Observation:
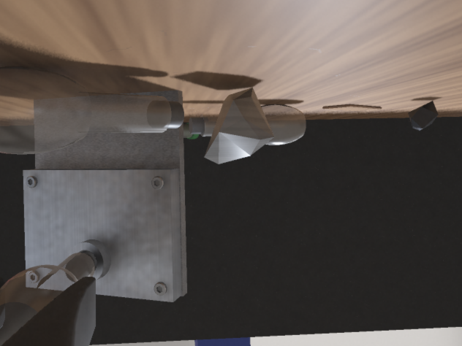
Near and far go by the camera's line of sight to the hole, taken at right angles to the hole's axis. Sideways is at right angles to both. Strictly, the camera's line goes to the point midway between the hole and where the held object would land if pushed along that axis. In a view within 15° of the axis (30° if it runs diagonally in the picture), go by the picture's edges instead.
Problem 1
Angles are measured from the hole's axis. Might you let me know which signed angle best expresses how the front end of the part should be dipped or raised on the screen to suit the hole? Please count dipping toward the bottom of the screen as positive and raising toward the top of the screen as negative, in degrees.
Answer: +7°
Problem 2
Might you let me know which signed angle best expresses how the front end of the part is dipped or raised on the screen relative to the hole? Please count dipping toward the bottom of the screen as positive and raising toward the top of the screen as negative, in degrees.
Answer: -7°
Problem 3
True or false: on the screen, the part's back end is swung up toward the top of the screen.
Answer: False
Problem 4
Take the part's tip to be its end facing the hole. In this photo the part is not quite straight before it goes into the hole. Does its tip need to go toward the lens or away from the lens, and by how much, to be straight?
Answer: Toward the lens, 18°
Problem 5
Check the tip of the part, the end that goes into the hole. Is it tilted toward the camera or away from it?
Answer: Away from it
